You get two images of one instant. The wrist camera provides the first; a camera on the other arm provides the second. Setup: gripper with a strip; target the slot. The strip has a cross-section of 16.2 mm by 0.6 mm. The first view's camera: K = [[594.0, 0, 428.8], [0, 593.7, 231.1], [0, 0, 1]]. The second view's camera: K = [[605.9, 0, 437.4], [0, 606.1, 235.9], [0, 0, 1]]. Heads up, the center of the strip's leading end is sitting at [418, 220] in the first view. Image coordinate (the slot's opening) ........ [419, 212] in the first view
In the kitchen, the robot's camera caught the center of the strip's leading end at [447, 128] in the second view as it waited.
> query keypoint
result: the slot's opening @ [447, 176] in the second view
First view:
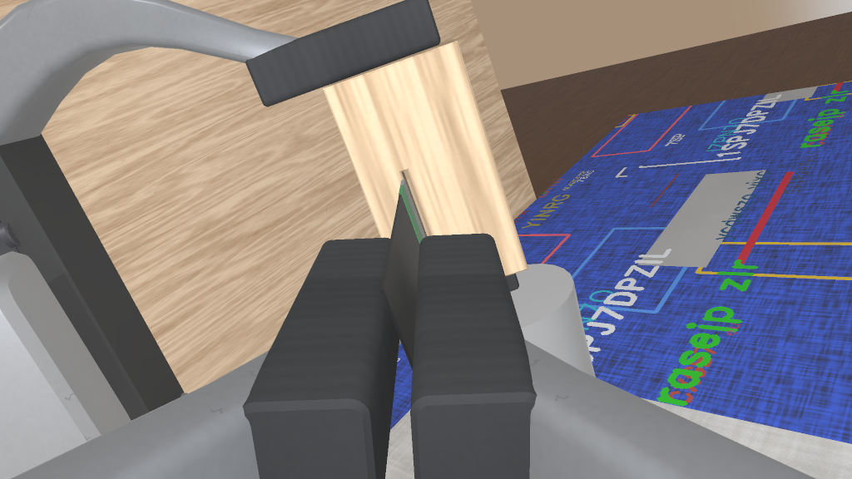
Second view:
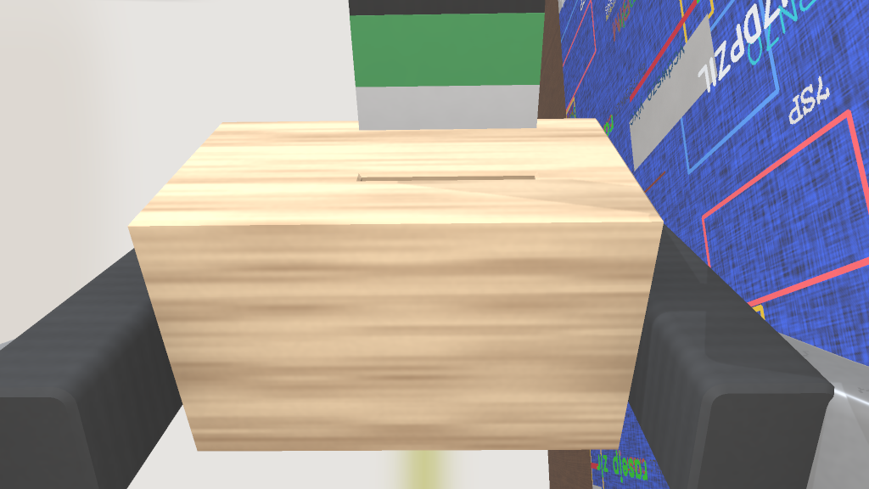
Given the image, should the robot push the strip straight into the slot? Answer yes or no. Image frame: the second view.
Yes. It's lined up and straight, so push it straight in.

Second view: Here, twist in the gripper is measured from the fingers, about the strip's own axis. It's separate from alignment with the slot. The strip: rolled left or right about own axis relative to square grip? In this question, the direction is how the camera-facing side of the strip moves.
right

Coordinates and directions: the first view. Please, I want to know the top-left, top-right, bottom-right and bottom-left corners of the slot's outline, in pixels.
[401, 172], [407, 170], [436, 251], [430, 252]

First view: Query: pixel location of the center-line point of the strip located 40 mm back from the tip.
[410, 324]

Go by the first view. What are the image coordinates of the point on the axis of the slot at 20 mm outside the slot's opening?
[417, 249]

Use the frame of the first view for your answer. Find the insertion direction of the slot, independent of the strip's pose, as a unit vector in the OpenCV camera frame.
[0.00, -0.32, 0.95]

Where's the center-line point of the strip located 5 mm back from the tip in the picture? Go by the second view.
[447, 73]

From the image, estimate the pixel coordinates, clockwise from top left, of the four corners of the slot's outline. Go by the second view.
[361, 174], [534, 172], [536, 178], [359, 179]

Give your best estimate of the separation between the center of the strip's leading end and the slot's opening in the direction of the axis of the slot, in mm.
4.9 mm

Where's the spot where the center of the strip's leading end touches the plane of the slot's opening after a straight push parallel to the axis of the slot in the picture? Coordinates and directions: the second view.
[447, 177]

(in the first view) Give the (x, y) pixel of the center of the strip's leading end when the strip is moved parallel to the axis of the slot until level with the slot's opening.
[418, 212]

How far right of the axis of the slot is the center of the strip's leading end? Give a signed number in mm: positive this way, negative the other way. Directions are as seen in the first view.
-0.2

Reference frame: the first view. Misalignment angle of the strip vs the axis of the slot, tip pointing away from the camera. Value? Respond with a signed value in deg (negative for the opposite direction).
0

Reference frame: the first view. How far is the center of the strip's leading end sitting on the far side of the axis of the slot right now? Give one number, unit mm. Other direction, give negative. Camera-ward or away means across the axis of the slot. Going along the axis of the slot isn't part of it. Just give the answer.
+0.1
